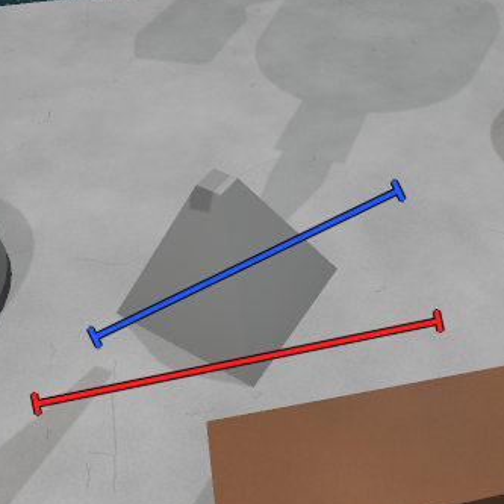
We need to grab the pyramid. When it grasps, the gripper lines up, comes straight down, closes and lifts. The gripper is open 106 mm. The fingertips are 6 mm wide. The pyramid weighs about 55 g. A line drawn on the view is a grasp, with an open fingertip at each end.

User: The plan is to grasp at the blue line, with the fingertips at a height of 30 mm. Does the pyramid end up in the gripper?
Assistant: No.
